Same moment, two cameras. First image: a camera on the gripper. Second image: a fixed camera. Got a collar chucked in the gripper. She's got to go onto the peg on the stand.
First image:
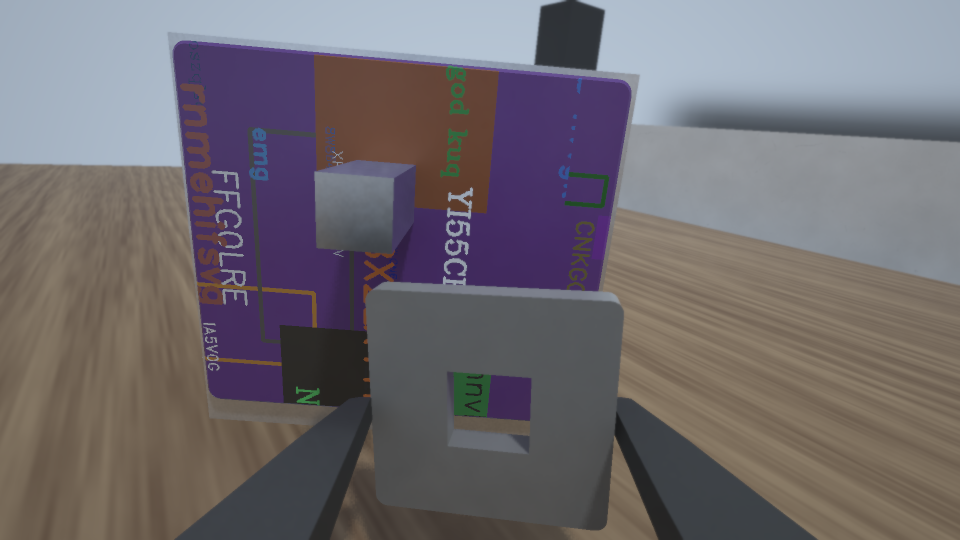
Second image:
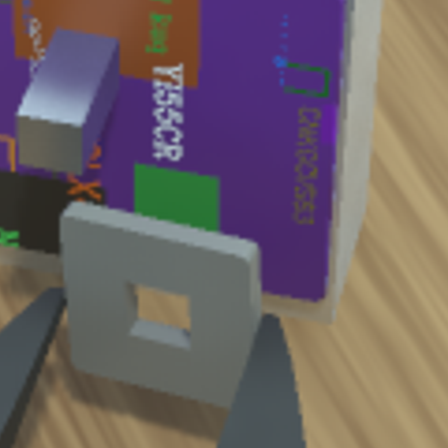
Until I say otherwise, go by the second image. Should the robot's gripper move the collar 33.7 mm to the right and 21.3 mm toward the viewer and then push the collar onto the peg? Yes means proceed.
No. That move goes the wrong way. Tilt the collar's back end 10 degrees to the right, pivoting on its leading end. Turn it 5 degrees clockwise, as seen from its back end. Shift the collar 33.7 mm to the left and 21.3 mm toward the viewer. Then guide it straight on.
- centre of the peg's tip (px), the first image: (354, 214)
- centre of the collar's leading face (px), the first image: (492, 397)
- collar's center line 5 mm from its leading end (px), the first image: (488, 412)
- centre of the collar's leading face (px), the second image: (168, 299)
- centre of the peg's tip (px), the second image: (49, 145)
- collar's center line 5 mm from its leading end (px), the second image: (158, 314)
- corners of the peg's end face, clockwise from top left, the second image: (16, 114), (81, 125), (82, 175), (18, 164)
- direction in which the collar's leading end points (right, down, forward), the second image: [0.36, -0.54, 0.76]
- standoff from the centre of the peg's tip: 7.2 mm
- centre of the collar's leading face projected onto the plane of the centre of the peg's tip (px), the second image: (177, 275)
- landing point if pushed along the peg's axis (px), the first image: (491, 376)
